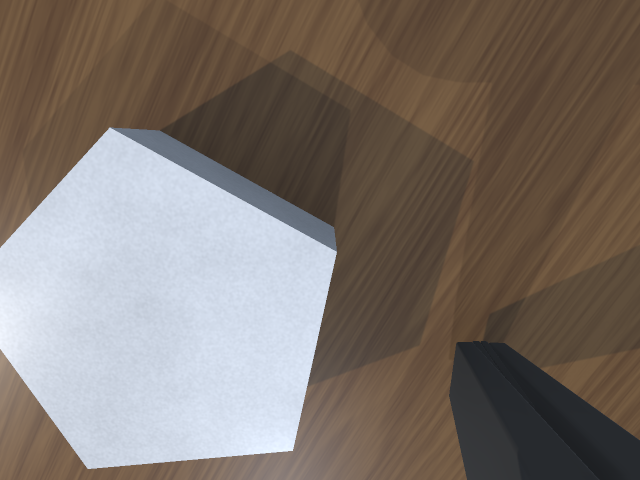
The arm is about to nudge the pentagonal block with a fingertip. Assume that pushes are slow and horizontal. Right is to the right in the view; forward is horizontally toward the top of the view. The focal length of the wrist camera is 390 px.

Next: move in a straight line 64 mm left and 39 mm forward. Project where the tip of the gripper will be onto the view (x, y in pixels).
[221, 223]

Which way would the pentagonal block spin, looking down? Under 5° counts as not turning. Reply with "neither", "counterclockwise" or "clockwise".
counterclockwise
